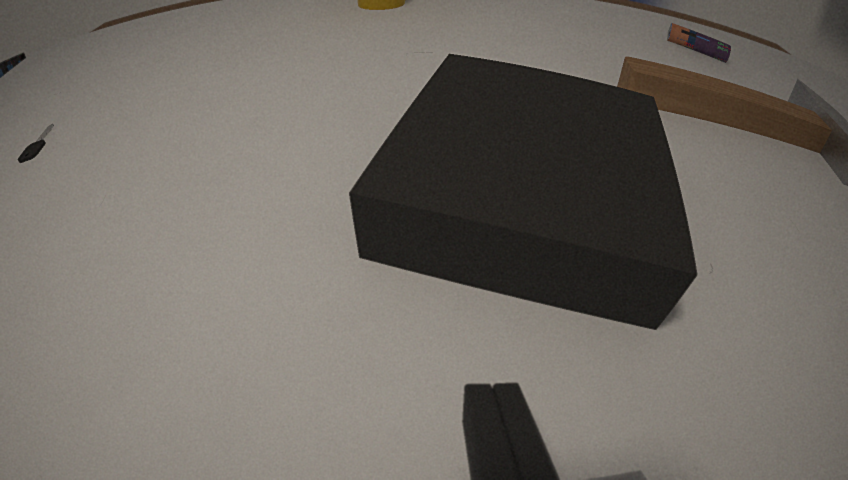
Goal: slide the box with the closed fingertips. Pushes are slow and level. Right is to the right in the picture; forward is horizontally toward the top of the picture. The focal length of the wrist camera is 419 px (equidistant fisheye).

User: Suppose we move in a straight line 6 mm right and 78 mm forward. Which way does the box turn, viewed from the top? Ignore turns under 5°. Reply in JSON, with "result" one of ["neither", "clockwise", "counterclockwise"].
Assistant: {"result": "clockwise"}

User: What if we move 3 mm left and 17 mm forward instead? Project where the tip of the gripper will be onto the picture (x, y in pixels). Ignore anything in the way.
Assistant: (474, 338)

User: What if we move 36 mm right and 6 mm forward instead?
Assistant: (621, 369)

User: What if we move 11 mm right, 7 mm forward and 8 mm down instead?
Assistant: (521, 385)

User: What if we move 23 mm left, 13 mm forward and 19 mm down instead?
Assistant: (396, 383)
